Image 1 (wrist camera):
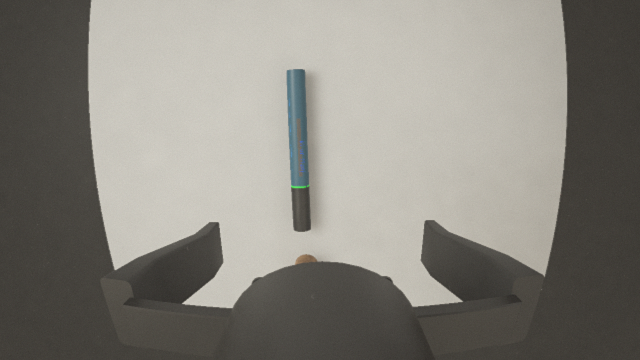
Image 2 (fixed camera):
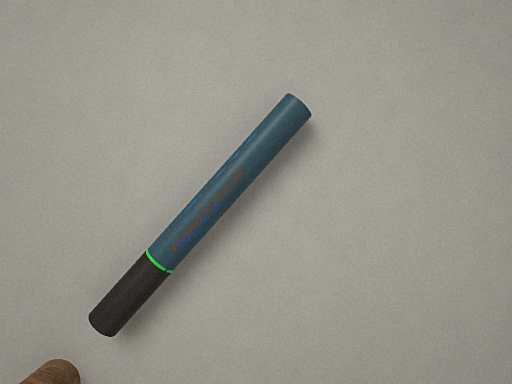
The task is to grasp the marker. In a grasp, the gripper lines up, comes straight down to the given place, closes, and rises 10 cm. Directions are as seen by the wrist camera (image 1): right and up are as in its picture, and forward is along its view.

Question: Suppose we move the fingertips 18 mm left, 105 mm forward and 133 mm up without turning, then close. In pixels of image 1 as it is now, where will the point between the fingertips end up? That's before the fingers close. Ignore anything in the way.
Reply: (300, 62)

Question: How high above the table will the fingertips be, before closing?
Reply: 3 mm

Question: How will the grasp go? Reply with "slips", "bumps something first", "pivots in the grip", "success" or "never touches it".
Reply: success

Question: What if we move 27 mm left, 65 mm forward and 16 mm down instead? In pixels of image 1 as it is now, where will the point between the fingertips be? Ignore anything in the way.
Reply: (283, 248)

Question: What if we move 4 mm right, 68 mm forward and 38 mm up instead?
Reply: (327, 172)

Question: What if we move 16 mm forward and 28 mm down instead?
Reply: (321, 287)

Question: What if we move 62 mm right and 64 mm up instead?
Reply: (439, 120)
